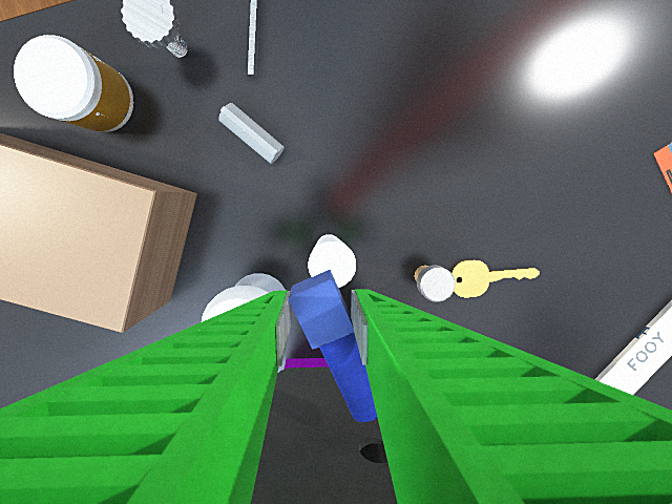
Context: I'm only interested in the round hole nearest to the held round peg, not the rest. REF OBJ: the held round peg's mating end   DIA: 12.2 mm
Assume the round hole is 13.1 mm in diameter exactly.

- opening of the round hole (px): (378, 448)
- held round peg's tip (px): (370, 411)
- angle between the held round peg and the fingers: 89°

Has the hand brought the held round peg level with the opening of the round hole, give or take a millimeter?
no
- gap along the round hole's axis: 12.5 mm
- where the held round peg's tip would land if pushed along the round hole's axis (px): (369, 444)
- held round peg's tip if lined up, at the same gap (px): (378, 415)

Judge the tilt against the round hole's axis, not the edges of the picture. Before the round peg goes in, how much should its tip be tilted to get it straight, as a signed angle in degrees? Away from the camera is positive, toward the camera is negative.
-5°

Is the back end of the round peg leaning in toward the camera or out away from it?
toward

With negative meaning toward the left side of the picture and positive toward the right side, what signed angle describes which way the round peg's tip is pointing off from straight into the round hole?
+23°

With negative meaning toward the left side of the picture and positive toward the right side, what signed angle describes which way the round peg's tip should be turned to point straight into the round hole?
-23°

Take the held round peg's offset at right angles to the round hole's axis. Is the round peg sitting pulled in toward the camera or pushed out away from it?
Pushed out away from the camera, 1.6 mm.

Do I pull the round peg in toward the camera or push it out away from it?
Pull it in toward the camera, 1.6 mm.
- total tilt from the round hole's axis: 23°
